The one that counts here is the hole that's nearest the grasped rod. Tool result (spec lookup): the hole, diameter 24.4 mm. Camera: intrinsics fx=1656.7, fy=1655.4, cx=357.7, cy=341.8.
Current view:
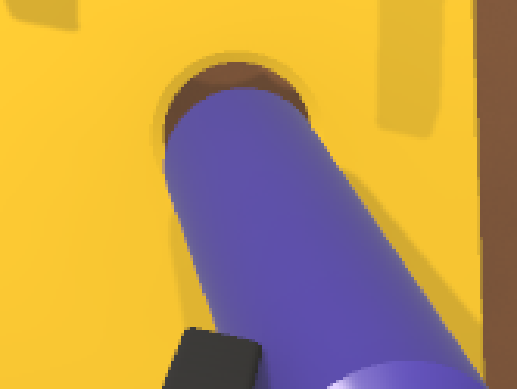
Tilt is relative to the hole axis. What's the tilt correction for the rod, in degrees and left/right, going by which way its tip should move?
7° right
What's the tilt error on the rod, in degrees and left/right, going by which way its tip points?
7° left
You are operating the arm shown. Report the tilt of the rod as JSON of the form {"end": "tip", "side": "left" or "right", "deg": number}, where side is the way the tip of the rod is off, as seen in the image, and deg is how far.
{"end": "tip", "side": "left", "deg": 7}
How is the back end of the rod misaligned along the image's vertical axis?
Tilted down
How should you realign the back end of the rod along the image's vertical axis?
Tilt it up
